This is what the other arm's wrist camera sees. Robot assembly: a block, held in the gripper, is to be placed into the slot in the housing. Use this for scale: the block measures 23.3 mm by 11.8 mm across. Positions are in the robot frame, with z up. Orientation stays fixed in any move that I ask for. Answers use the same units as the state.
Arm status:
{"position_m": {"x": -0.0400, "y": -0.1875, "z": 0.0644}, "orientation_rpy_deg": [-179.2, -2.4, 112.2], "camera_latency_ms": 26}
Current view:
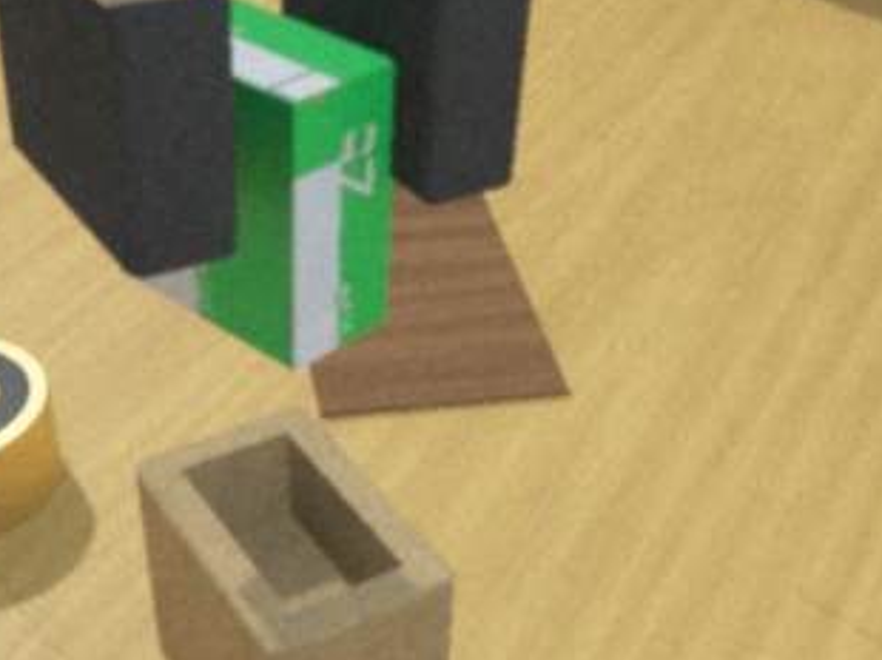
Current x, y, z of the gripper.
{"x": -0.0400, "y": -0.1875, "z": 0.0644}
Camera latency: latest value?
26 ms
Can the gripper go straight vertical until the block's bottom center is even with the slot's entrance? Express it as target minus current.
{"x": 0.0000, "y": 0.0000, "z": -0.0219}
